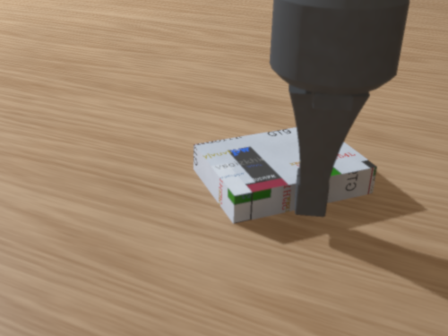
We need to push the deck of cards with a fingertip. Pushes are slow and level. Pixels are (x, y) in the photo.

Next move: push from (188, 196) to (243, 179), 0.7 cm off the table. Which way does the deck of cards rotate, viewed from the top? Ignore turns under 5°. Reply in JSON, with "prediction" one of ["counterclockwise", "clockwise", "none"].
{"prediction": "none"}
